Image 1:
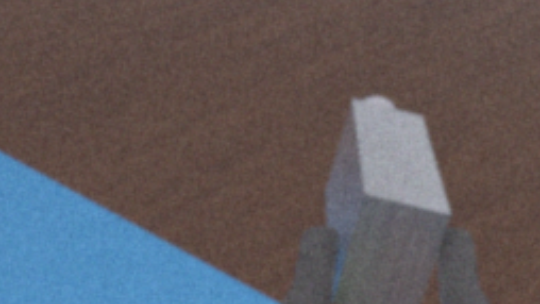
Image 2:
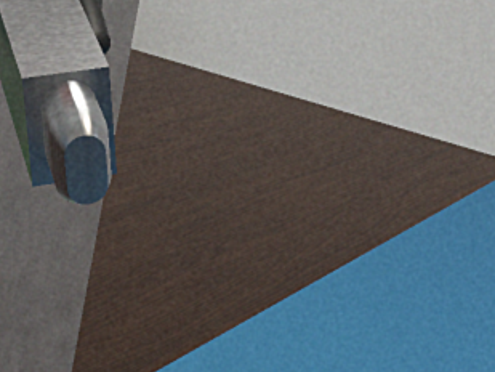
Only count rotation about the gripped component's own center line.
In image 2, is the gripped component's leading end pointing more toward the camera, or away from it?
toward
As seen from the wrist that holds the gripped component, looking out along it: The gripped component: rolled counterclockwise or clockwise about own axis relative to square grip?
clockwise
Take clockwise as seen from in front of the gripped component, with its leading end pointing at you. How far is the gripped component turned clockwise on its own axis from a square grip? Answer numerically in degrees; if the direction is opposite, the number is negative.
-16
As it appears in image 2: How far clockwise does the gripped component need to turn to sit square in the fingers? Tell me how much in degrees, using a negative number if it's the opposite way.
16
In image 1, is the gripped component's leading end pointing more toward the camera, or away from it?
away
